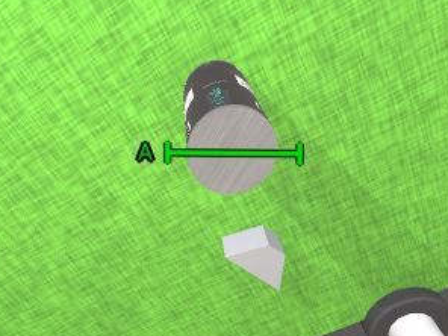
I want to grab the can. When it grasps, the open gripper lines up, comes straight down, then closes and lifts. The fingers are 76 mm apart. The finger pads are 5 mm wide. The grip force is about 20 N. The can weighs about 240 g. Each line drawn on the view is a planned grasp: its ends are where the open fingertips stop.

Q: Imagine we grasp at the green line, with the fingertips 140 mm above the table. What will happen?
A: The fingers miss it, and close on air.
